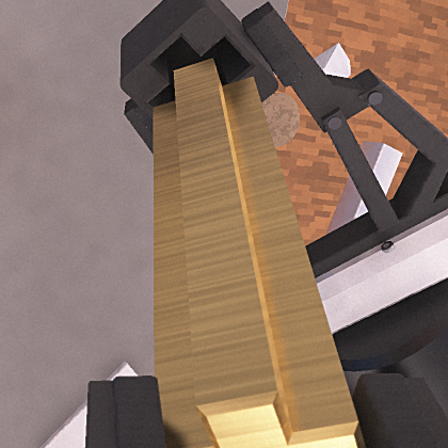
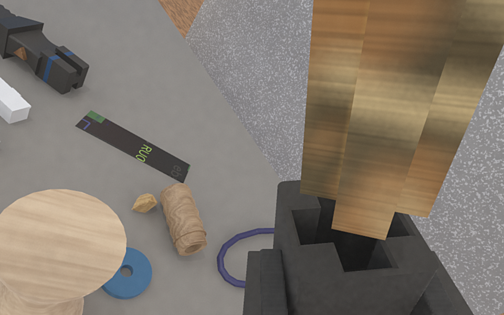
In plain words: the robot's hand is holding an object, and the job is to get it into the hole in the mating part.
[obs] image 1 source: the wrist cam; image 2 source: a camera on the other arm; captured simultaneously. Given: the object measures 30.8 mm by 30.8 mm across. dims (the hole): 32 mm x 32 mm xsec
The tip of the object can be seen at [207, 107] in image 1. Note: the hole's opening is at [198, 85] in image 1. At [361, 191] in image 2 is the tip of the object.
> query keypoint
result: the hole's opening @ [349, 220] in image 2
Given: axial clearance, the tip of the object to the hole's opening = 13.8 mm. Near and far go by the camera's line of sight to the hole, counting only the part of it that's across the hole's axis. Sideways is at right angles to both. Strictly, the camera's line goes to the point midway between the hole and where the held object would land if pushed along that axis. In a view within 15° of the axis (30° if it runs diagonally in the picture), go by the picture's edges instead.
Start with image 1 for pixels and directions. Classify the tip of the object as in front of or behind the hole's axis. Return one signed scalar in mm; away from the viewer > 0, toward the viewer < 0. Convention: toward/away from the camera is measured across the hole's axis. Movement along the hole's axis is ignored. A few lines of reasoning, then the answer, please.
Image 1: tip at [207, 107], hole at [198, 85]
Image 2: tip at [361, 191], hole at [349, 220]
Let g be the gap along the axis, d the offset away from image 1's camera, and s the offset to the right in image 1
s ≈ 1.0 mm
In image 1 it looks 7.1 mm out along the axis: 0.4 g + 0.92 d - 0.01 s = 7.1
In image 2 it looks 8.1 mm out along the axis: 0.68 g - 0.73 d + 0.03 s = 8.1
Solving: g = 13.7 mm, d = 1.8 mm
So: 1.8
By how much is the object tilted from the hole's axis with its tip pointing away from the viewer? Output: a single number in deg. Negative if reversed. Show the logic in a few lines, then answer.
If it were straight, the object would be seen about 25° from end-on
It's seen about 27° from end-on
Its rear end leans 27 - 25 = 2° away from the viewer, so its tip points toward the viewer
So: -2
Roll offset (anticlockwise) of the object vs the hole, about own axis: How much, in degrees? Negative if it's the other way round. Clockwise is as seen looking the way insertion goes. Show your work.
Across its tip, its midline runs from [162, 120] to [253, 93]
Matched to the hole, that would run from [172, 135] to [244, 77]
So it's rolled about 24° clockwise
So: -24
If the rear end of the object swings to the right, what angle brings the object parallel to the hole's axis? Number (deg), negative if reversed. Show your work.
Tip at [207, 107]
50 mm back along its center line: [221, 199]
If it were straight, that would be at [229, 193]
The difference has a component of 8.6 px to the left
At about 4.2 px/mm, that's 8.6 / 4.2 = 2.0 mm
Its rear end leans asin(2.0 / 50) = 2° that way, so its tip points to the right
So: 2
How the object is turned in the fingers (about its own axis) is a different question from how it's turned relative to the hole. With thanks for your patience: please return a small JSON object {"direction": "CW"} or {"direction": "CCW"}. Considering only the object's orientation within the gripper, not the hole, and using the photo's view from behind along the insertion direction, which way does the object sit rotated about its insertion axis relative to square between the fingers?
{"direction": "CCW"}
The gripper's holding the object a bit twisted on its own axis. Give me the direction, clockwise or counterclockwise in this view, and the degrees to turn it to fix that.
Clockwise, 22°
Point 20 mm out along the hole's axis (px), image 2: [363, 169]
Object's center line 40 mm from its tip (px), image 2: [396, 42]
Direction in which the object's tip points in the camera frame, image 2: [0.04, 0.77, 0.63]
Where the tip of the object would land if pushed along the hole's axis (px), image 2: [351, 225]
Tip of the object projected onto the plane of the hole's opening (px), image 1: [203, 89]
